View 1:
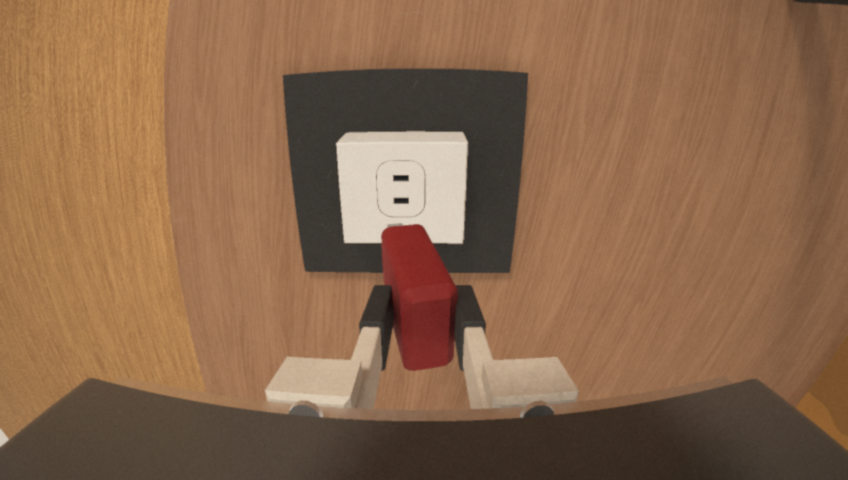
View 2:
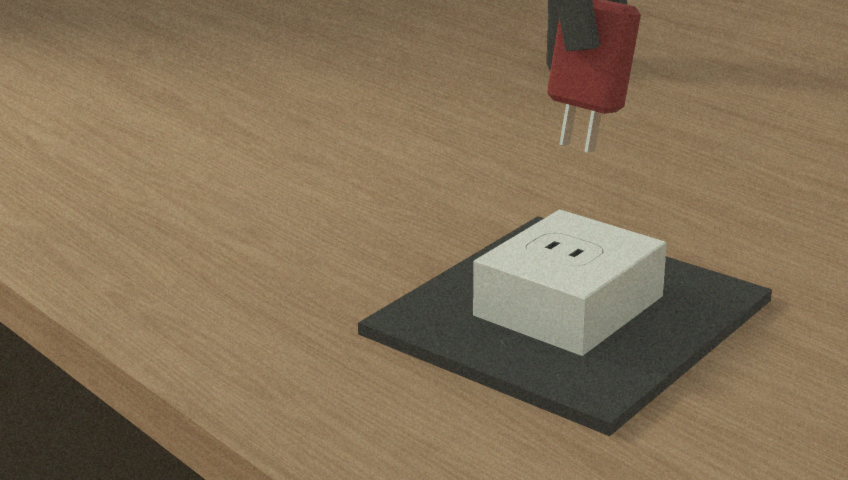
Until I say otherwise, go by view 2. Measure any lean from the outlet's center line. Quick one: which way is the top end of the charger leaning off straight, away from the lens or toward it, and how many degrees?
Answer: Away from the lens, 10.8°
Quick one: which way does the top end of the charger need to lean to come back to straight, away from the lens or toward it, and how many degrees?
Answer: Toward the lens, 10.8°
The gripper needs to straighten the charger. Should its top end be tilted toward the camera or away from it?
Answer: toward
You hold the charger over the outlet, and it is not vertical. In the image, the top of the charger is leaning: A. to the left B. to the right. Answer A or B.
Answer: B
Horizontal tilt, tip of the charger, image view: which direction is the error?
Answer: Left
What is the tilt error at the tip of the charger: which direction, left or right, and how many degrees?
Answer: Left, 7.3°
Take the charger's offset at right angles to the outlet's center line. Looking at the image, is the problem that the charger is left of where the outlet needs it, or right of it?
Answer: It's right of it.
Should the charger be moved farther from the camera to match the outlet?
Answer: Yes
